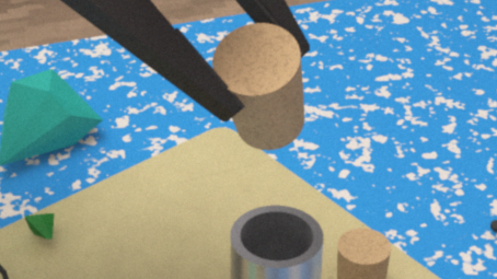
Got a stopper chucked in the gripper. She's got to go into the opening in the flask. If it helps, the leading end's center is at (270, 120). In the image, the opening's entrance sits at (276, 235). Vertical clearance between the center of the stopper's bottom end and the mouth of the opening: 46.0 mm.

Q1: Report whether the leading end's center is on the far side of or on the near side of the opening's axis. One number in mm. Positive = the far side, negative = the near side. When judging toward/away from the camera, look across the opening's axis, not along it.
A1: 1.9
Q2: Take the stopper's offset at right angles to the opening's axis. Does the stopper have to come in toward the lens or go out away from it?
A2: in
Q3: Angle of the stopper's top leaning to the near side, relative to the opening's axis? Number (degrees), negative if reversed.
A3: 23
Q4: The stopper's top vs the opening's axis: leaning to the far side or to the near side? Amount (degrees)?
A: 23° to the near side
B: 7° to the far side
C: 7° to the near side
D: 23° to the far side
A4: A
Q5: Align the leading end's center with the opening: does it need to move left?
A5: No
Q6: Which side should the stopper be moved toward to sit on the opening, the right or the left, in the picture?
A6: right
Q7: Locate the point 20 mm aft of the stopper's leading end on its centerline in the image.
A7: (262, 84)
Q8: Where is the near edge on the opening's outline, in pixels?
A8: (276, 260)
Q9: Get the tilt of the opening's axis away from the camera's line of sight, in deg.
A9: 48
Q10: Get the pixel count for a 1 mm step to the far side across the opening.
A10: 2.0
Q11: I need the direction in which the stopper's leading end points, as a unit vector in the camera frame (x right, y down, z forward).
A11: [0.14, 0.54, 0.83]
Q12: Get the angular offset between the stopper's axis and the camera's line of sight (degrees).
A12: 33
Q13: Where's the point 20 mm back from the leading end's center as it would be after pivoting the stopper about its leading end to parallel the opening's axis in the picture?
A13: (271, 66)
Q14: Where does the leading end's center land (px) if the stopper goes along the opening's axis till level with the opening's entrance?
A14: (267, 231)
